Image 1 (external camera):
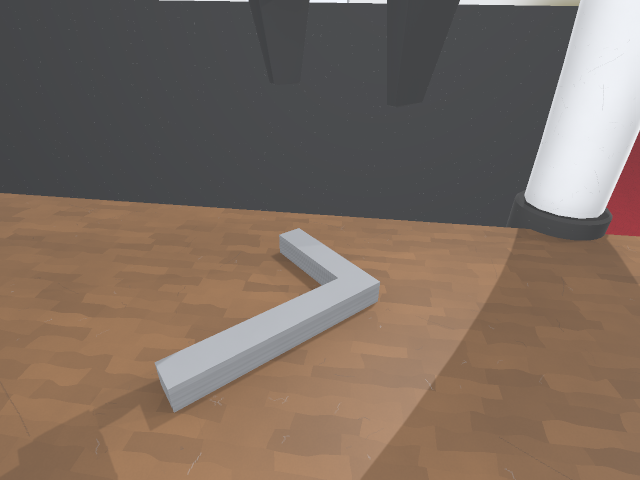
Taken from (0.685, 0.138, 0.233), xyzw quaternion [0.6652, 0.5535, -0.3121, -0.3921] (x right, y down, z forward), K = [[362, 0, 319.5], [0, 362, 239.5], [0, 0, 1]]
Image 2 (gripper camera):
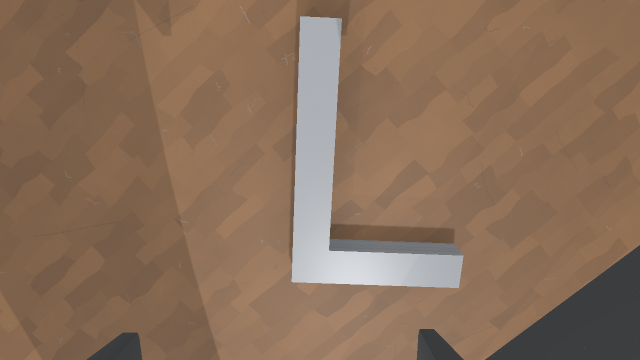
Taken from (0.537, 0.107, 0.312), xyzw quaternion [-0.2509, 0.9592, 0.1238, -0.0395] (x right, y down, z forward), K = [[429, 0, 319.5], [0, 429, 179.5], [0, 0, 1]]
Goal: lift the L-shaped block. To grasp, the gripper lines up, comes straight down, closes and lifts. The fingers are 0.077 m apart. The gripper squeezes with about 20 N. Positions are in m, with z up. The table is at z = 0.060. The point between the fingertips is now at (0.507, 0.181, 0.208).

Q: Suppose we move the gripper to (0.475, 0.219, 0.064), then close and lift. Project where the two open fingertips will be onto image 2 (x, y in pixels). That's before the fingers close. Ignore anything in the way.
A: (251, 275) and (372, 274)

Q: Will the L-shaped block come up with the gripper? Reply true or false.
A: false

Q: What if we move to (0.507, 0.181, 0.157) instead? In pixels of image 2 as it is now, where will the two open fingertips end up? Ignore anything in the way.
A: (192, 273) and (387, 271)

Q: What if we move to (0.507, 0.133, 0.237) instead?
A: (183, 270) and (586, 267)

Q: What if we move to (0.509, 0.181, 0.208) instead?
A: (132, 354) and (408, 351)
